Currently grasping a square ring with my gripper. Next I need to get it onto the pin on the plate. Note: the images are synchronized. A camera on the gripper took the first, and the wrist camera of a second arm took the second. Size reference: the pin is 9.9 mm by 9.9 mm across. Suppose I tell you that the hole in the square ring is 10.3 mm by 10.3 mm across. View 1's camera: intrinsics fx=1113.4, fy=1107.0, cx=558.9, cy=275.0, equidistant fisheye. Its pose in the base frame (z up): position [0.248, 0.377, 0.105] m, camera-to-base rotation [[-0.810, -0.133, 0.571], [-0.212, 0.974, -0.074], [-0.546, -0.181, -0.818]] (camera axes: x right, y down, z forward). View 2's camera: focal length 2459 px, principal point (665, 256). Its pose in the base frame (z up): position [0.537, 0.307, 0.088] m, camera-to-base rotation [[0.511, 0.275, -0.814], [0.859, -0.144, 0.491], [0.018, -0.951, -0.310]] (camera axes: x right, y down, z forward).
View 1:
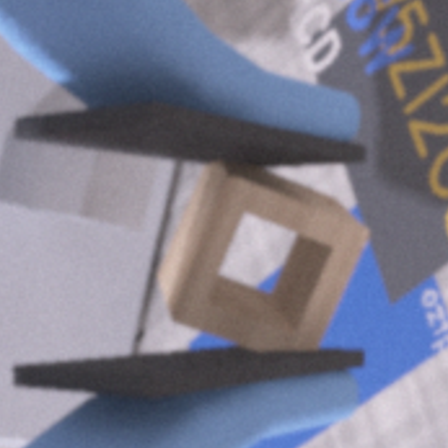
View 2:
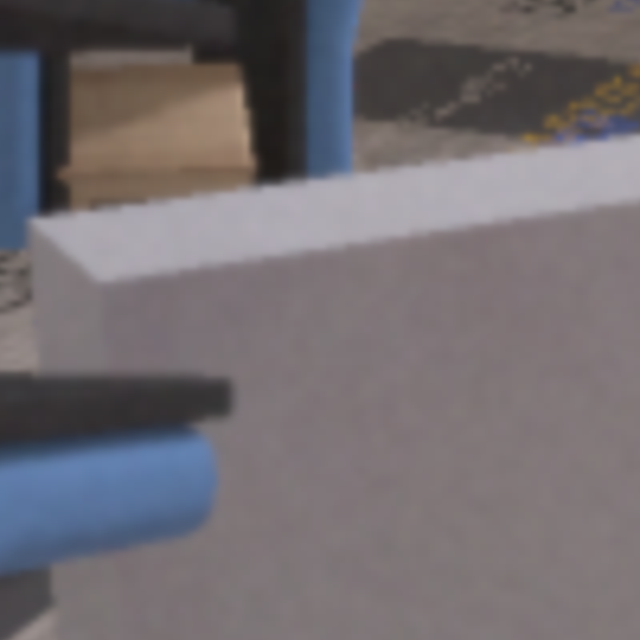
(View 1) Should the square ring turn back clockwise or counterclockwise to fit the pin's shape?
counterclockwise
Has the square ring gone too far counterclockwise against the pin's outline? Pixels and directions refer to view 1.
No
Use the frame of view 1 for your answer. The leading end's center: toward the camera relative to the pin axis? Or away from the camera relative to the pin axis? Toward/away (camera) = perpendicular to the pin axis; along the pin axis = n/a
away
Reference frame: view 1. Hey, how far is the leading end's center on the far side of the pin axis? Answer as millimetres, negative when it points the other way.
4
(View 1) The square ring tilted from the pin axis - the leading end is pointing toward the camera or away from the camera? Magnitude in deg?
27.0 degrees away
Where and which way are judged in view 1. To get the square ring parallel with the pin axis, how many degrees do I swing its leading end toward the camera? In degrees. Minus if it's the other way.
27.0
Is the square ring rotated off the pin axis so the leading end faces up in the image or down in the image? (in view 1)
up
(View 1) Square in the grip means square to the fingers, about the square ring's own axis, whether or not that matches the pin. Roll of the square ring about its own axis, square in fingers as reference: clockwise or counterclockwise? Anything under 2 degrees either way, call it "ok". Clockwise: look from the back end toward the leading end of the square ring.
clockwise
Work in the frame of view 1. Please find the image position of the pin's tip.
(120, 187)
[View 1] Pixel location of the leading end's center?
(248, 238)
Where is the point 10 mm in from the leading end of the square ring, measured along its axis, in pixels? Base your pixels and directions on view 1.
(263, 263)
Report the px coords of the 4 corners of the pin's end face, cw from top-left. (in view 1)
(98, 140), (159, 159), (142, 233), (79, 216)
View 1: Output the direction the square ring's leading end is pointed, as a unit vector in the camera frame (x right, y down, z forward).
[-0.42, -0.30, 0.86]
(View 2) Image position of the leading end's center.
(153, 246)
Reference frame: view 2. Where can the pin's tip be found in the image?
(213, 280)
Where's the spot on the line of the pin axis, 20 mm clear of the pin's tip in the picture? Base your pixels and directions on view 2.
(124, 211)
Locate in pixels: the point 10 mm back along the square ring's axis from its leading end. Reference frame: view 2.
(146, 168)
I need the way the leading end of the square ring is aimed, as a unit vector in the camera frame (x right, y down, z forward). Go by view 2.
[0.20, 0.68, -0.71]
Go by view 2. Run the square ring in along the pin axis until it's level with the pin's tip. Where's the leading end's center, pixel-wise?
(255, 327)
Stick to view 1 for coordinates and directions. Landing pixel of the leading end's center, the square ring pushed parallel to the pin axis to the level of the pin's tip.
(140, 219)
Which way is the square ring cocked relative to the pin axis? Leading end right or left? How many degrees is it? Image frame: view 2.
16.1 degrees left
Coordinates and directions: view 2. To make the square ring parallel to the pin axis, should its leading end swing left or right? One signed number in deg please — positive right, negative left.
16.1
